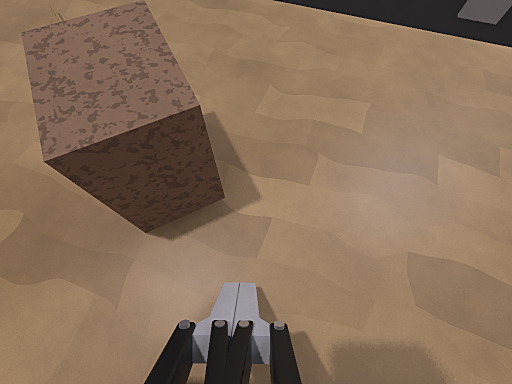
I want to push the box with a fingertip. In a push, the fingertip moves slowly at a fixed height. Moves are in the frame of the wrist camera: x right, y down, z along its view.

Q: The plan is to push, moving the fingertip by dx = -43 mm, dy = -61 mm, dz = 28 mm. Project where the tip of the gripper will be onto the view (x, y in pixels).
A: (182, 193)

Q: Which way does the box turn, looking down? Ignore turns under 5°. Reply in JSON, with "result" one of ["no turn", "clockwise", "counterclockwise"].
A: {"result": "no turn"}
